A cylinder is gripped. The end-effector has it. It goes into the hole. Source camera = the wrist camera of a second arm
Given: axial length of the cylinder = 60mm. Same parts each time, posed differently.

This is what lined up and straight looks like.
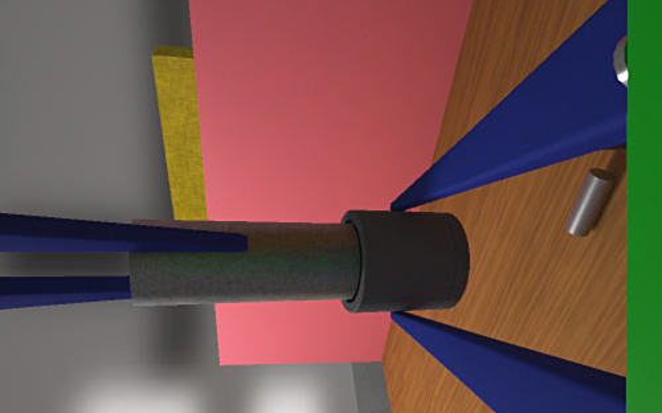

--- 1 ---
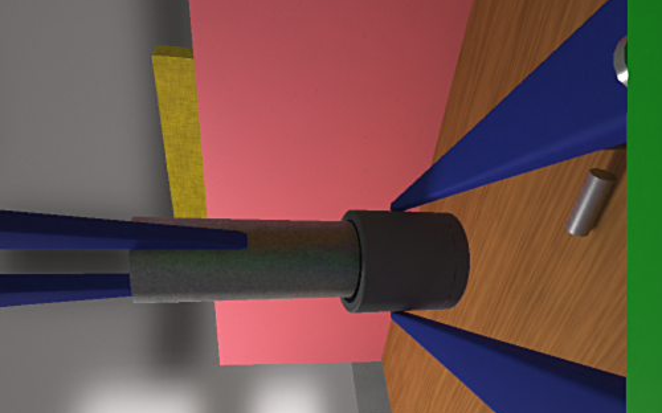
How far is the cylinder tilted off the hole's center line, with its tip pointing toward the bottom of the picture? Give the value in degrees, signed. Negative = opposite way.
0
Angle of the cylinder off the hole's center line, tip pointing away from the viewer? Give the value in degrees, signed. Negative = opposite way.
0
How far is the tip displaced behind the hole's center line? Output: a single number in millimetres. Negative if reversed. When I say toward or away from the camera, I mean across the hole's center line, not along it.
0
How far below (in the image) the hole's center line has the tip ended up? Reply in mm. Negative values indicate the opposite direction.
-1
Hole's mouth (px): (348, 261)
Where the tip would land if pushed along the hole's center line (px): (348, 259)

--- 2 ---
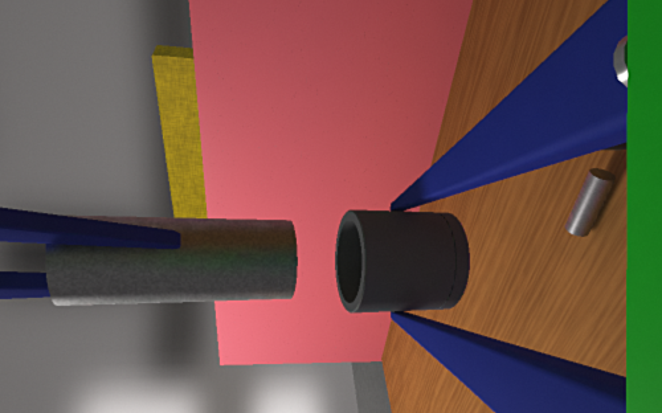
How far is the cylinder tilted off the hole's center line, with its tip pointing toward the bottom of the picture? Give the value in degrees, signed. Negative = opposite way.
0
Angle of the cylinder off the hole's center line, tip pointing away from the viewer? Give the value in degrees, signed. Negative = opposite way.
0
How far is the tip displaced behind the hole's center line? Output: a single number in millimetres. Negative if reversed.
0
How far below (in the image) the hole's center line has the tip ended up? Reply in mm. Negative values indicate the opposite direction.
-1
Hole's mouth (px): (348, 261)
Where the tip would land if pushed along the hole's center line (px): (348, 259)

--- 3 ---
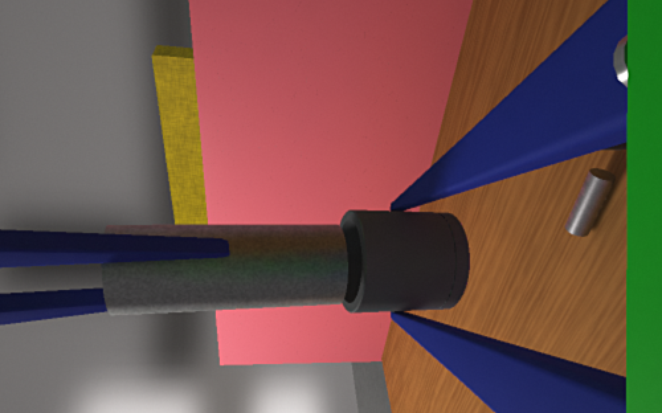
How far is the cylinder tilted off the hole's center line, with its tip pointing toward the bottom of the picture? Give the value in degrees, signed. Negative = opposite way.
-1
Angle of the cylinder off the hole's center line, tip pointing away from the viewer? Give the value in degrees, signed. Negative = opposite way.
-2
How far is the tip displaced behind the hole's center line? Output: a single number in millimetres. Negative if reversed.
-6
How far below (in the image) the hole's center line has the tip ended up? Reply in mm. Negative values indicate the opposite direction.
1
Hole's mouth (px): (348, 261)
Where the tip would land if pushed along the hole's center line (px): (354, 264)
